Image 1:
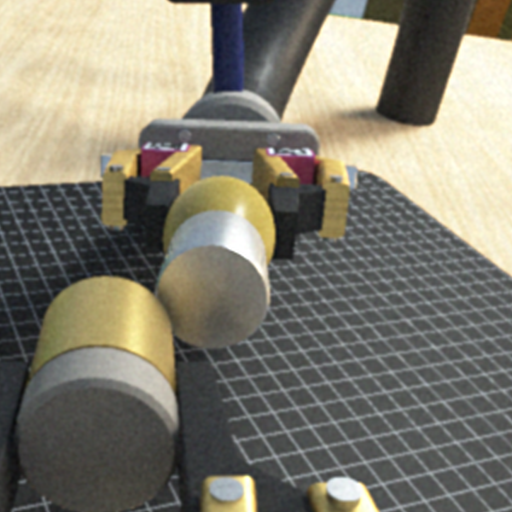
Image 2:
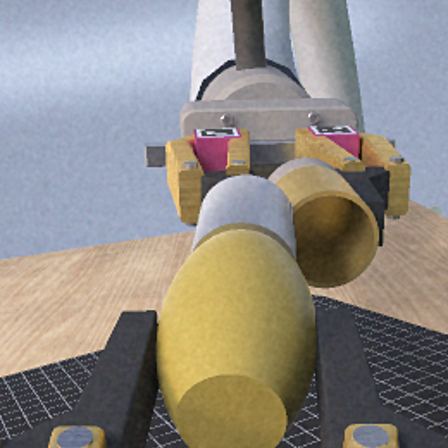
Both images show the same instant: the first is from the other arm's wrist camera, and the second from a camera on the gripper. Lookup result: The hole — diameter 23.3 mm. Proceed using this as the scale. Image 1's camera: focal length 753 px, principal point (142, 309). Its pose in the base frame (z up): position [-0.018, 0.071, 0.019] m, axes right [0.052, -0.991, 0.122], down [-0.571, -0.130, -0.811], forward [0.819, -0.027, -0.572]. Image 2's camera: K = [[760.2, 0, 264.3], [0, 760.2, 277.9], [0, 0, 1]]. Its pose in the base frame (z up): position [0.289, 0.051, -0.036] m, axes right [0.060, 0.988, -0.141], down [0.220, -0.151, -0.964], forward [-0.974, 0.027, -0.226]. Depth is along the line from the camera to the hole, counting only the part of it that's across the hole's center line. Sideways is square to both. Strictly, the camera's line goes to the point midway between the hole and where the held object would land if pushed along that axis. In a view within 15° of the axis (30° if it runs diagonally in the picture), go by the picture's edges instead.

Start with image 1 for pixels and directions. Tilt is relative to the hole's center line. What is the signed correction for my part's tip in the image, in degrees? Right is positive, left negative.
7°
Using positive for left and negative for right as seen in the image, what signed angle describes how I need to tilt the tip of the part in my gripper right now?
-7°
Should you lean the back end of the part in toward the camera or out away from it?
toward
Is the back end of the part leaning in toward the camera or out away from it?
away
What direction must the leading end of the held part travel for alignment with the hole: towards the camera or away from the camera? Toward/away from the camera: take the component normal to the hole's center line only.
Away
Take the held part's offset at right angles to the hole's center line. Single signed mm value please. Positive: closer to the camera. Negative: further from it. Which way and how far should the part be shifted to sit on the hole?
-6.4
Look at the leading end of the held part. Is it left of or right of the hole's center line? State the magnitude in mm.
Right, 21.1 mm
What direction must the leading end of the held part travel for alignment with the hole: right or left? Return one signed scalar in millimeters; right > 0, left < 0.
-21.1
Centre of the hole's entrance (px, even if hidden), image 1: (107, 336)
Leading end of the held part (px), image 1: (211, 298)
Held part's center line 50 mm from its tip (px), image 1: (218, 236)
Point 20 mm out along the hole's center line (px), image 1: (110, 293)
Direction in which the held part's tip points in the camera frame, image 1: [-0.12, 0.34, -0.93]
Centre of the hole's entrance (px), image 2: (328, 240)
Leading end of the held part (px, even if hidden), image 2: (246, 217)
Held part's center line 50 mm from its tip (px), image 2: (238, 325)
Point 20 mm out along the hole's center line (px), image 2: (345, 268)
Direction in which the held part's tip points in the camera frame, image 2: [0.01, -0.47, 0.88]
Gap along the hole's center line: 2.1 mm
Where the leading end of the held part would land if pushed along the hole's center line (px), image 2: (245, 215)
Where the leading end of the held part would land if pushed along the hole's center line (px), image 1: (212, 302)
